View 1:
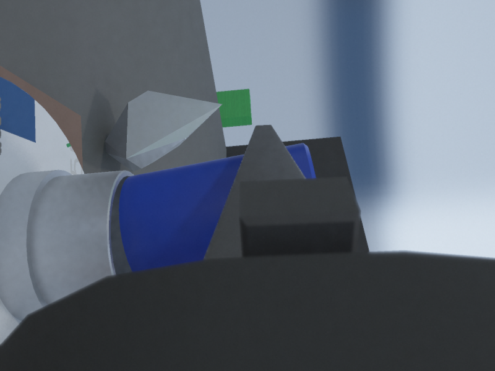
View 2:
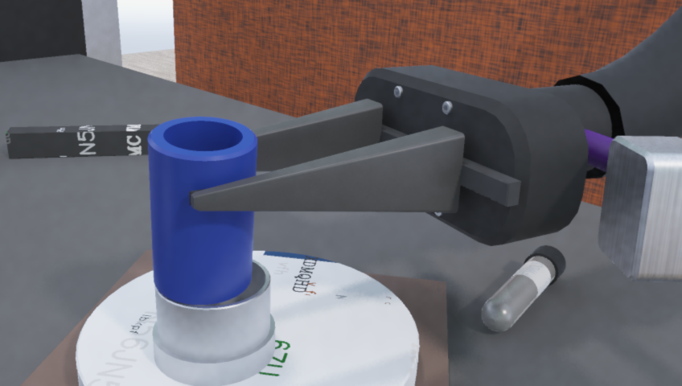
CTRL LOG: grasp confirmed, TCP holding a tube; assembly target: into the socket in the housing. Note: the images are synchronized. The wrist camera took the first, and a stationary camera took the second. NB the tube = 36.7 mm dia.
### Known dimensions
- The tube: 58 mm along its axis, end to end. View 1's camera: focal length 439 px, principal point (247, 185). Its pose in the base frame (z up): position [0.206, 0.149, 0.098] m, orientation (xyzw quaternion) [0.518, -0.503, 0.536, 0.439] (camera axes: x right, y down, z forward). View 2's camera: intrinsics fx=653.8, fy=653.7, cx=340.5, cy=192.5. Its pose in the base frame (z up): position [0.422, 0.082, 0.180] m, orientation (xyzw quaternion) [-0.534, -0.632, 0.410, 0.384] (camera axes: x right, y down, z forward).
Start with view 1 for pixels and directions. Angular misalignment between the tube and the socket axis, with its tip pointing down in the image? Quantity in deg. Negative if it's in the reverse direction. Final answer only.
5
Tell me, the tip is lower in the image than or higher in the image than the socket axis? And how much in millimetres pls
2.2 mm higher
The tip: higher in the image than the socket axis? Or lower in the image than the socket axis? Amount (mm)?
2.2 mm higher
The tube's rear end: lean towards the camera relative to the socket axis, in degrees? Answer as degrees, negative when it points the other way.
4
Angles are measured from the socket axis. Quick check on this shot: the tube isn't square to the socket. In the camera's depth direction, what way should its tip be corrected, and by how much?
Toward the camera, 4°
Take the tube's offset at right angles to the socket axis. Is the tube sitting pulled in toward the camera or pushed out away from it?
Pushed out away from the camera, 3.3 mm.
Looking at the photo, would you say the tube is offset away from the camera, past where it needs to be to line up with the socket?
Yes
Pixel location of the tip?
(142, 230)
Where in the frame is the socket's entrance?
(133, 238)
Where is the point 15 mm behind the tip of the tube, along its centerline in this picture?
(186, 222)
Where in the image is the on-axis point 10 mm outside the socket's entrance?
(163, 235)
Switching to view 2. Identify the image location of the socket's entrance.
(213, 278)
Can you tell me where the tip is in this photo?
(203, 275)
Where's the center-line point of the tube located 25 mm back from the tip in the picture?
(203, 218)
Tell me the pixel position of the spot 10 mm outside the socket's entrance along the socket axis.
(212, 255)
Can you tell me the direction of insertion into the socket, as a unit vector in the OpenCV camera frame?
[-0.05, 0.93, 0.37]
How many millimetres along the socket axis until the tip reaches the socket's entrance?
2.2 mm
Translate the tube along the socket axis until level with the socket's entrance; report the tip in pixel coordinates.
(203, 280)
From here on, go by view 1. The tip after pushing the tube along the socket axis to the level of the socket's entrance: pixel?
(136, 231)
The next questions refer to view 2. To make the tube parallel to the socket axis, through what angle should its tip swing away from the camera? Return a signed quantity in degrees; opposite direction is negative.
-6
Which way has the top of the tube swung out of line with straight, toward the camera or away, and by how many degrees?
Toward the camera, 6°
